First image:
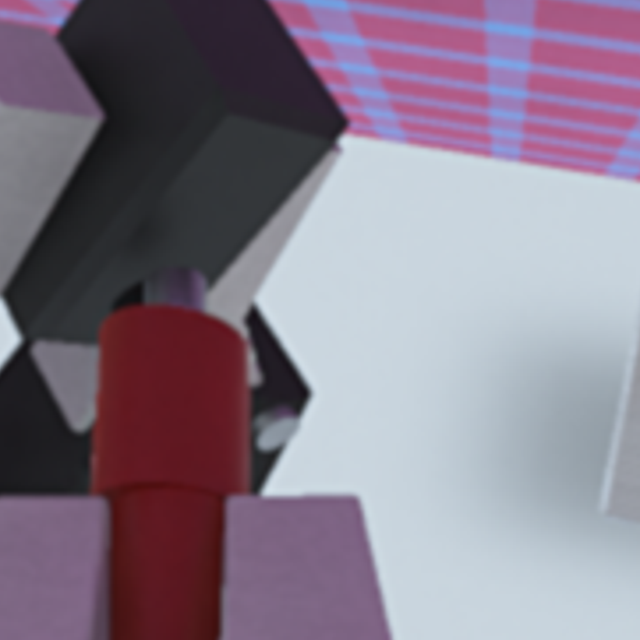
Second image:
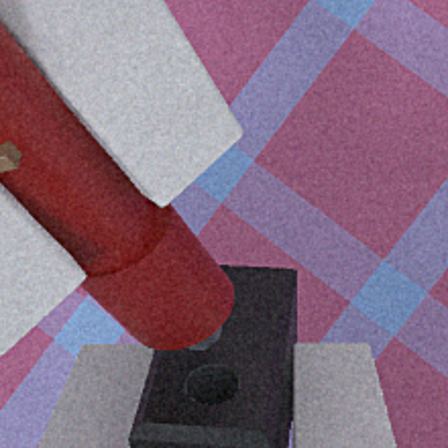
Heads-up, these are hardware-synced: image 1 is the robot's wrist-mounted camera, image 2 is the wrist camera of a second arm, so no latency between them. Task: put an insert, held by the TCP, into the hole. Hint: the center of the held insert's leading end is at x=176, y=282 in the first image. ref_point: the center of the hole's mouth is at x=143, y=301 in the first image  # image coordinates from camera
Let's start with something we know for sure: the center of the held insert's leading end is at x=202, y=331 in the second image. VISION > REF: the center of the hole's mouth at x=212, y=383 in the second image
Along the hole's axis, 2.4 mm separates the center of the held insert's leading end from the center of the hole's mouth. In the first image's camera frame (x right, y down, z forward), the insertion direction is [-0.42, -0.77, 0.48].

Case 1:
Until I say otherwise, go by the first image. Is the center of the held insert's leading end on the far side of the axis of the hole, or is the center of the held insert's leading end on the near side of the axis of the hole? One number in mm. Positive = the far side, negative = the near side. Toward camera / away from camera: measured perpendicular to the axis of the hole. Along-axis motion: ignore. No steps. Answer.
-4.0
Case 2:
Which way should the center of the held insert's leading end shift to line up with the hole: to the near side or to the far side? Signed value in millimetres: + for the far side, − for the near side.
4.0
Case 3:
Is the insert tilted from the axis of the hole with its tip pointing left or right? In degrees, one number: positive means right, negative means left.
25.1
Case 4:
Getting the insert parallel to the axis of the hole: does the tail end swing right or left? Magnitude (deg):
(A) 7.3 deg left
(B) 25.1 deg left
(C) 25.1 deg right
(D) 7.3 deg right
C
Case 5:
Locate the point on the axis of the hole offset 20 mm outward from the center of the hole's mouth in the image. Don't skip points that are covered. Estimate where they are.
x=260, y=521
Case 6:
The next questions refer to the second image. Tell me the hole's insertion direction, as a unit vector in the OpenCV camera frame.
[0.03, 0.77, 0.64]
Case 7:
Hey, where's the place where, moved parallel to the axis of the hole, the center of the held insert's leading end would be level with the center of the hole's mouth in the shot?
x=204, y=349
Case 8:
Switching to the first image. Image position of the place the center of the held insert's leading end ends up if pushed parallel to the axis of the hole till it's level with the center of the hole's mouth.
x=162, y=257
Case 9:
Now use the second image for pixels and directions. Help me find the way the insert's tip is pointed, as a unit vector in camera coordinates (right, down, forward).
[0.36, 0.51, 0.78]
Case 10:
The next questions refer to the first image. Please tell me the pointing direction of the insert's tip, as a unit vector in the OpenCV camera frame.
[0.00, -0.87, 0.49]
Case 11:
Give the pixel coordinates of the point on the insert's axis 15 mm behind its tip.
x=171, y=472
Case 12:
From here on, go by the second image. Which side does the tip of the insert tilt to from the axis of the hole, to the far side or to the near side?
Far side
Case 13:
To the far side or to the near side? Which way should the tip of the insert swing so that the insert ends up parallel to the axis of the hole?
Near side
